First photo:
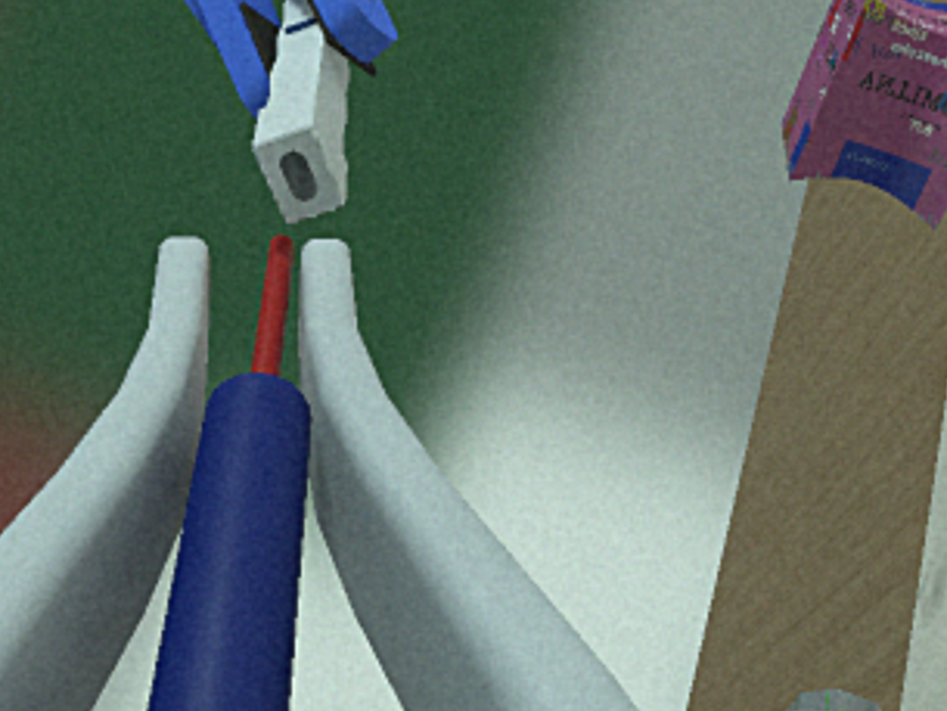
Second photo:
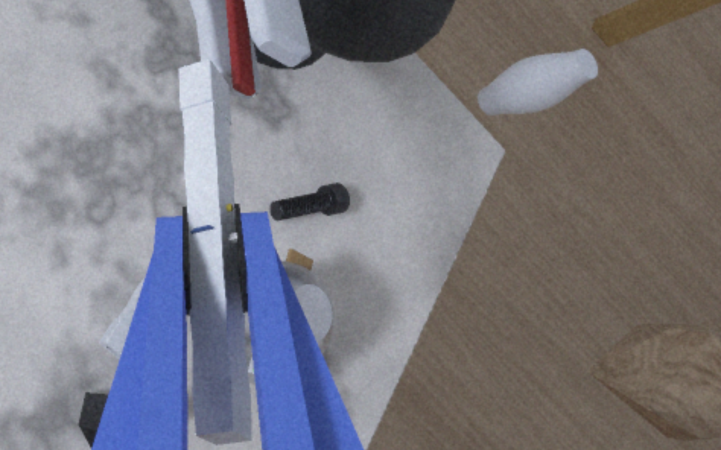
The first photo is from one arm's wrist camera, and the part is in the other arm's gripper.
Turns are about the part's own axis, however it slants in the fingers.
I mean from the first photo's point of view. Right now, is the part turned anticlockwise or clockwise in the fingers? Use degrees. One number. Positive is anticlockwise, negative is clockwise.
-21.9
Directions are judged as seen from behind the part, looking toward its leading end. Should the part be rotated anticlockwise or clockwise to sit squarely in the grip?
clockwise
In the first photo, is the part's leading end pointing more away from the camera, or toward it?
toward
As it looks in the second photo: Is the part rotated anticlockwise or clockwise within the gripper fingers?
anticlockwise
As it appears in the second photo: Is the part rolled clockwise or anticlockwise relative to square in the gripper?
anticlockwise
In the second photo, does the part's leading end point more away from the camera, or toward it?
away
